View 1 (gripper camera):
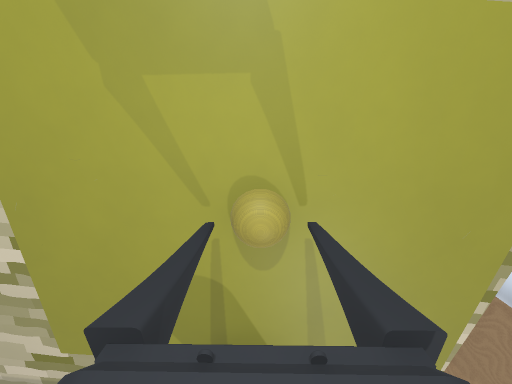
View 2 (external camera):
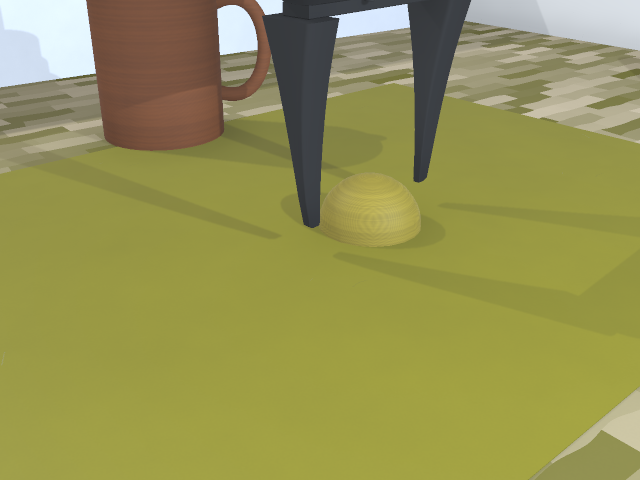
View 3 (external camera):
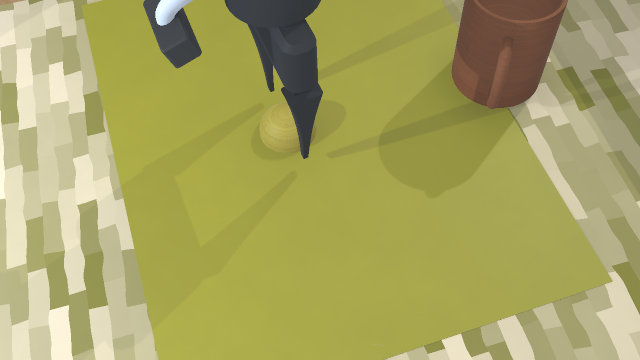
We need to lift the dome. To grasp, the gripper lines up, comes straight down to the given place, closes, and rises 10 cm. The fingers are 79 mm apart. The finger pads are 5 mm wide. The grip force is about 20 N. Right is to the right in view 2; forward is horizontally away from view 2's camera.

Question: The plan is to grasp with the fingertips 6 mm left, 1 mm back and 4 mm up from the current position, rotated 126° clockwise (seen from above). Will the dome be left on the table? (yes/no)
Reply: yes
